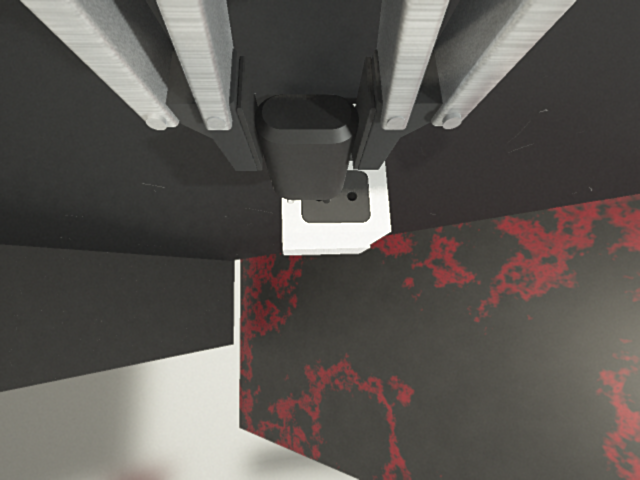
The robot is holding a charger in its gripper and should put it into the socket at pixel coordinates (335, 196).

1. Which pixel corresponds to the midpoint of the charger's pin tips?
(308, 200)
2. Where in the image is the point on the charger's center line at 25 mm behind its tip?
(308, 177)
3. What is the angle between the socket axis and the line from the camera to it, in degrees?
22 degrees
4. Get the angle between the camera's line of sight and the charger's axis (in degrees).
24 degrees
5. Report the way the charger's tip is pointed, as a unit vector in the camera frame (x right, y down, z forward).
[-0.03, 0.25, 0.97]
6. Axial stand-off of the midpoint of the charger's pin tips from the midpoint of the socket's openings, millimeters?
7.2 mm
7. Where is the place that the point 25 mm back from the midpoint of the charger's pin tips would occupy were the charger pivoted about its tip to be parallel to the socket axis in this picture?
(311, 182)
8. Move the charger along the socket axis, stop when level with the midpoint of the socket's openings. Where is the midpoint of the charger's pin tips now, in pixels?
(307, 204)
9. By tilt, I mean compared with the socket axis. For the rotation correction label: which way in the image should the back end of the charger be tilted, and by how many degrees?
Right, 5°
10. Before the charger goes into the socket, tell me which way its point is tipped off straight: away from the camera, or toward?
Toward
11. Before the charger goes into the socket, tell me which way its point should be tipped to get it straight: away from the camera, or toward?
Away
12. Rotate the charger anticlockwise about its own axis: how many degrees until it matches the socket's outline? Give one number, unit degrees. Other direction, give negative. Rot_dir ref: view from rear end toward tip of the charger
1
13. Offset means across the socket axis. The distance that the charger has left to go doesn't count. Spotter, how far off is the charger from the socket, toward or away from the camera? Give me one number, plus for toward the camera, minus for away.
+10.1 mm
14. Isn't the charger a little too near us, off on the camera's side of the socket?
Yes
